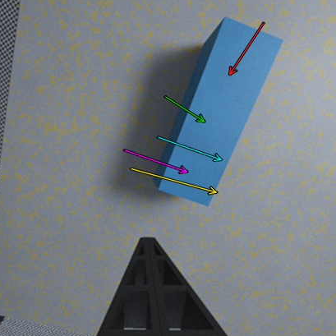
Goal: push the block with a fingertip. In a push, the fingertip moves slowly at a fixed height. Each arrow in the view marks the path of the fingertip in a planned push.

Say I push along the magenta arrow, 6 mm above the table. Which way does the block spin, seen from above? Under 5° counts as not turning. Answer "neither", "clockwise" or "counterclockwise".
counterclockwise
